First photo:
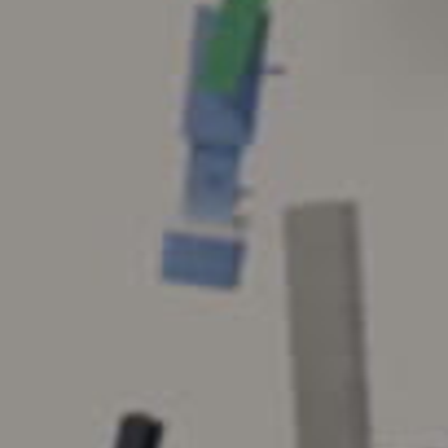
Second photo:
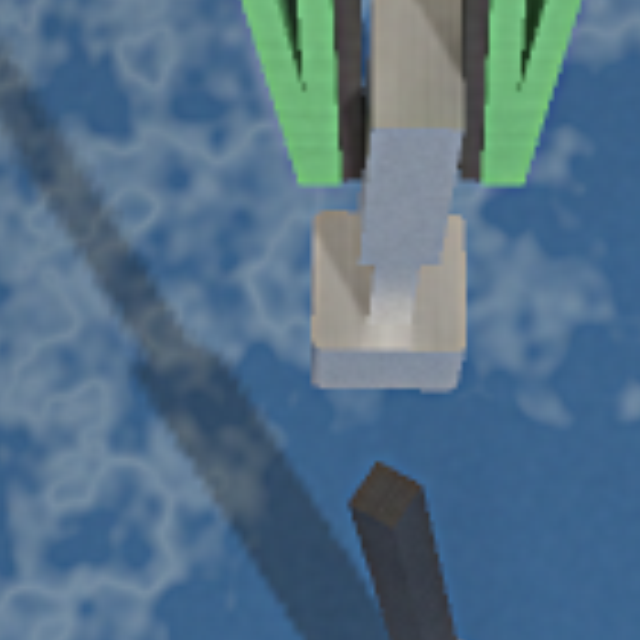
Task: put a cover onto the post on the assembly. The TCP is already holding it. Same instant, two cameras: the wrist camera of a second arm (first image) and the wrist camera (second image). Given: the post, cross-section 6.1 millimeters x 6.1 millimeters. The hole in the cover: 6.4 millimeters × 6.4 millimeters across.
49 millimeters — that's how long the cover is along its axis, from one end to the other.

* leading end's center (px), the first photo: (200, 272)
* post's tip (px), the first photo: (143, 419)
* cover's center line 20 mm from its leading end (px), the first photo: (214, 168)
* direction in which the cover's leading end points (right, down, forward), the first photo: [-0.13, 0.92, 0.37]
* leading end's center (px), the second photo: (384, 322)
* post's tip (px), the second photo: (385, 494)
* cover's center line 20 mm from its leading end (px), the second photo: (395, 230)
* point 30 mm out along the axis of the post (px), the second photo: (351, 369)
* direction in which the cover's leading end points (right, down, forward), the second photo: [-0.07, 0.44, 0.90]
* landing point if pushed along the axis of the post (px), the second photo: (414, 456)
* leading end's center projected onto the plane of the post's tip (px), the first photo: (165, 429)

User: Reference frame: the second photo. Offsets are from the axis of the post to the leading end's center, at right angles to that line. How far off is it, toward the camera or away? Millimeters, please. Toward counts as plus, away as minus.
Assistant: -3.7 mm

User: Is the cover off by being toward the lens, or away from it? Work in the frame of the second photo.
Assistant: Away from the lens, 3.7 mm.

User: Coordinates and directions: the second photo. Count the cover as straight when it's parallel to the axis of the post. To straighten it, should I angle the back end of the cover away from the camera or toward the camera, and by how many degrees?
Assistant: Away from the camera, 6.9 degrees

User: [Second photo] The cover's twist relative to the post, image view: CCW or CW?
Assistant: CCW

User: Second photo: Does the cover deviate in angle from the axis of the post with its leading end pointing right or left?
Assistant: left

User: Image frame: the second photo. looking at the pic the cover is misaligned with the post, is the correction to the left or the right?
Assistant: to the left

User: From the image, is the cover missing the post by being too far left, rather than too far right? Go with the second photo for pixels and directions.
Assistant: No
